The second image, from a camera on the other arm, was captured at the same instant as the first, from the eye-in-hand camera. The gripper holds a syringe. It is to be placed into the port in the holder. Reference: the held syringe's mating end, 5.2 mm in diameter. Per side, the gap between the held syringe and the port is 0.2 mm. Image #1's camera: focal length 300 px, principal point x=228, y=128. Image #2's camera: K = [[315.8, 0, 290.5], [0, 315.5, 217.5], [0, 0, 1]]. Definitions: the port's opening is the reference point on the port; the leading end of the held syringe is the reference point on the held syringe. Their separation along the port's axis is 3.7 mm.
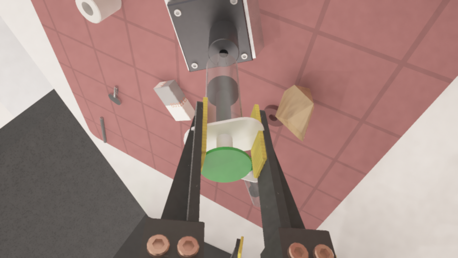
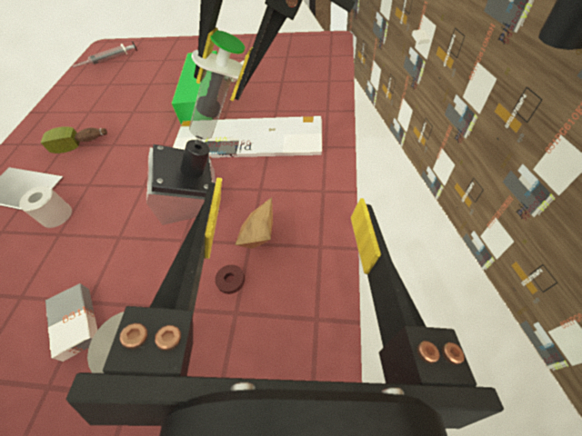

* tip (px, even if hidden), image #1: x=221, y=56
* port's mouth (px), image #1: x=223, y=53
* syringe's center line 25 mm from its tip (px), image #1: x=222, y=81
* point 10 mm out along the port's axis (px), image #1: x=223, y=62
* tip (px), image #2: x=197, y=142
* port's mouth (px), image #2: x=198, y=146
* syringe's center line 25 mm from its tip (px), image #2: x=205, y=116
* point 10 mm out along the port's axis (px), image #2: x=200, y=136
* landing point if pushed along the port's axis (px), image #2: x=196, y=146
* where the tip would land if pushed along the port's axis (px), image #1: x=221, y=53

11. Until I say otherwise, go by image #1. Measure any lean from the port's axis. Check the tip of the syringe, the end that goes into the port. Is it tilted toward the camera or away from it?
Toward the camera

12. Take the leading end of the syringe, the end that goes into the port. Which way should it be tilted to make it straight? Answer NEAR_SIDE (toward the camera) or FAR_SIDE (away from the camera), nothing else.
FAR_SIDE

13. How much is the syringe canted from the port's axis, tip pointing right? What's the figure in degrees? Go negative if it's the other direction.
-1.1
